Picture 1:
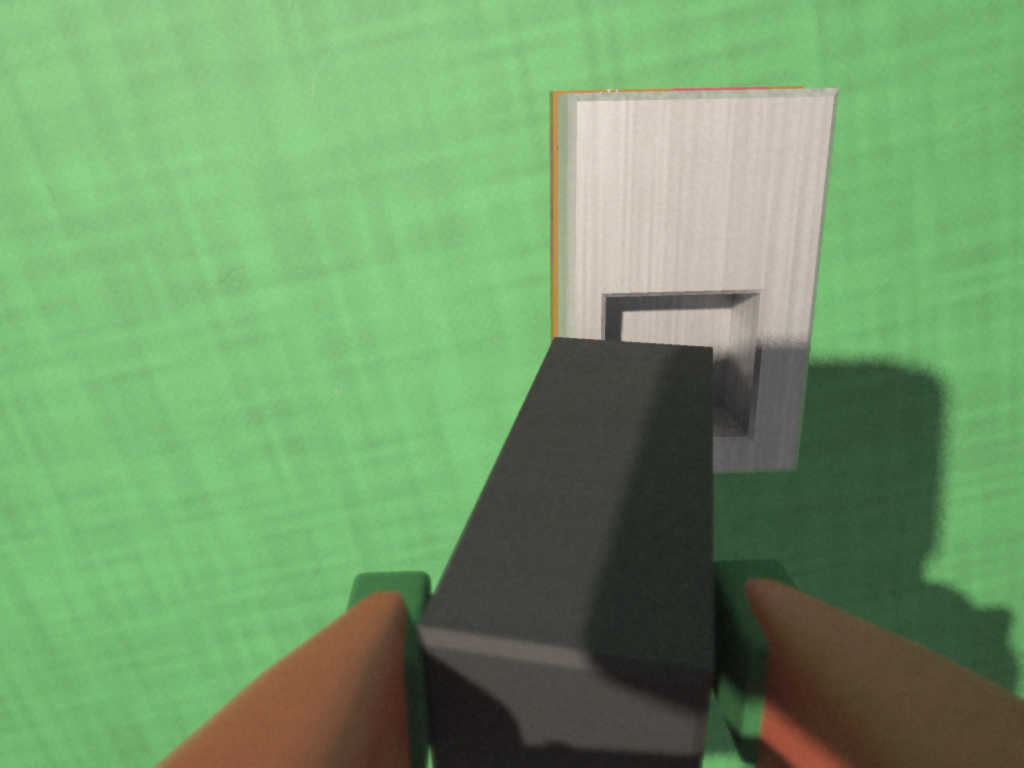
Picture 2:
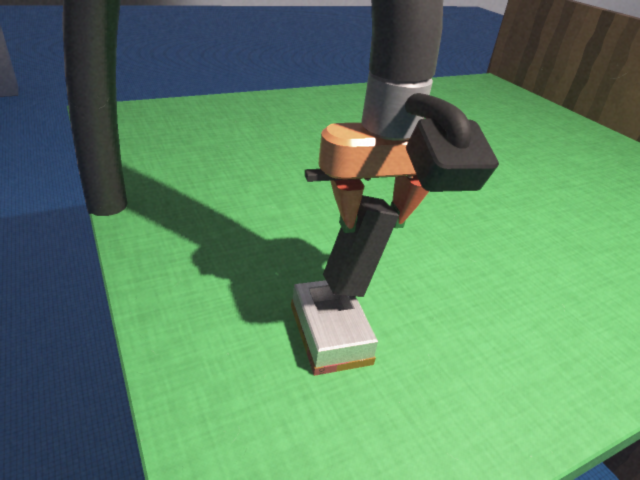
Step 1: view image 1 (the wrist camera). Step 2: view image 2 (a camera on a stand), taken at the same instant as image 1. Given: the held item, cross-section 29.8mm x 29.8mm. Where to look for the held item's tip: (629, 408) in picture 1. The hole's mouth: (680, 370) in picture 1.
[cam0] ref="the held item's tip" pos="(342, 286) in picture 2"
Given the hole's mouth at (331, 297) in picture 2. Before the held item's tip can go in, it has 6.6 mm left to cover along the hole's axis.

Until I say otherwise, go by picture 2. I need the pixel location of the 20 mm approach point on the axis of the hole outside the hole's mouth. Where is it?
(333, 280)
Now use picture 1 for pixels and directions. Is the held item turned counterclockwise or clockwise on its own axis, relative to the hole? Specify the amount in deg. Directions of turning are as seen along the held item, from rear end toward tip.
0°
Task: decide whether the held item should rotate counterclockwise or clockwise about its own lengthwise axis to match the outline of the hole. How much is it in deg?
0°
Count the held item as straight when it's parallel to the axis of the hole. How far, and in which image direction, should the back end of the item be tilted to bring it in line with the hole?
15° to the right
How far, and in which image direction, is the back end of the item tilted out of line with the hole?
15° to the left
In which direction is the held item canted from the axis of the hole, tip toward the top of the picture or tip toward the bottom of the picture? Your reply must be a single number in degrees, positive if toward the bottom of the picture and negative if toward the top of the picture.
-7
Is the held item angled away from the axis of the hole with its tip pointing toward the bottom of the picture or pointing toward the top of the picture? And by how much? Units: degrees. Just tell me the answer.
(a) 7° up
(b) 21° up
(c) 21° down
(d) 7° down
a
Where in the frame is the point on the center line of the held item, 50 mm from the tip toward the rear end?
(596, 568)
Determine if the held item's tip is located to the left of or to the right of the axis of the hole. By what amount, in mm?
left, 11 mm
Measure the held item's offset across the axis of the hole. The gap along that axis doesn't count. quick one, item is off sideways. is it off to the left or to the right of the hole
to the left
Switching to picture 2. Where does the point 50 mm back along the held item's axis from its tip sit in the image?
(362, 237)
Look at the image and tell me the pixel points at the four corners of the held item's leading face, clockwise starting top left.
(323, 276), (350, 279), (361, 297), (333, 294)
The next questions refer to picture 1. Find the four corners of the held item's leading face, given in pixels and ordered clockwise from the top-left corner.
(561, 340), (705, 349), (694, 474), (561, 460)
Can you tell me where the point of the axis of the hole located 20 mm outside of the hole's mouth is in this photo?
(707, 404)
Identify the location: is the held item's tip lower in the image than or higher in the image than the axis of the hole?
lower
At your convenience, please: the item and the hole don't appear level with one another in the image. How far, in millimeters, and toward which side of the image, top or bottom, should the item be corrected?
Toward the top, 6 mm
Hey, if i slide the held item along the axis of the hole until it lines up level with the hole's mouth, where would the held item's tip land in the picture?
(623, 397)
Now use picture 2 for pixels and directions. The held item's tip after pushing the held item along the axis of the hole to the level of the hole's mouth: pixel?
(341, 292)
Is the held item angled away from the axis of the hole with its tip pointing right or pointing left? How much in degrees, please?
left, 11°
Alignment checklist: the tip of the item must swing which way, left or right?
right
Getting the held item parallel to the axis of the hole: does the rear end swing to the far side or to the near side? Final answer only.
near side
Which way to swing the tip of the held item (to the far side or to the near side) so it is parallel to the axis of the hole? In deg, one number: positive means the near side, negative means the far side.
-12
